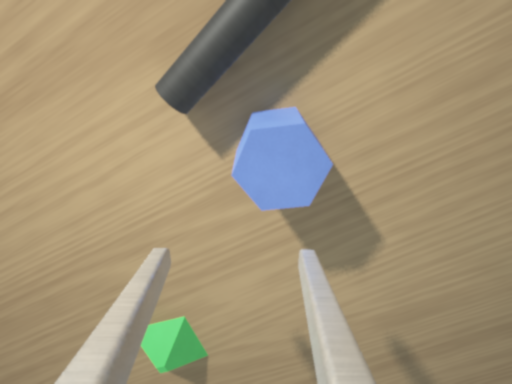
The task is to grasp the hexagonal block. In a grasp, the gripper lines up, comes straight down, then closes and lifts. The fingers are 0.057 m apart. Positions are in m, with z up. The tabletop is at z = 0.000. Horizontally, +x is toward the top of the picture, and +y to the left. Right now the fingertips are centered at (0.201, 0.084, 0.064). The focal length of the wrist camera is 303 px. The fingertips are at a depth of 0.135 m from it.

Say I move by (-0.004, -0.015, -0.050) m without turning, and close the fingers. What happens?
The fingers miss it, and close on air.

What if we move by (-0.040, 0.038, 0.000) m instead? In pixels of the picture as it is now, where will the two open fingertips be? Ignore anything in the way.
(104, 319) and (217, 320)

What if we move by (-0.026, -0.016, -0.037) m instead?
(218, 252) and (314, 253)

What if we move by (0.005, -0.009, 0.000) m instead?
(189, 246) and (320, 247)

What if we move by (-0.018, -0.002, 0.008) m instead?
(175, 298) and (303, 300)

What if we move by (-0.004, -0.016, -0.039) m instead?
(217, 218) and (318, 219)

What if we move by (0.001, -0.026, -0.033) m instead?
(235, 216) and (340, 217)

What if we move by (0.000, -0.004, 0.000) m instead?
(179, 256) and (308, 257)

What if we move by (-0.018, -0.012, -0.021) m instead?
(206, 258) and (314, 259)
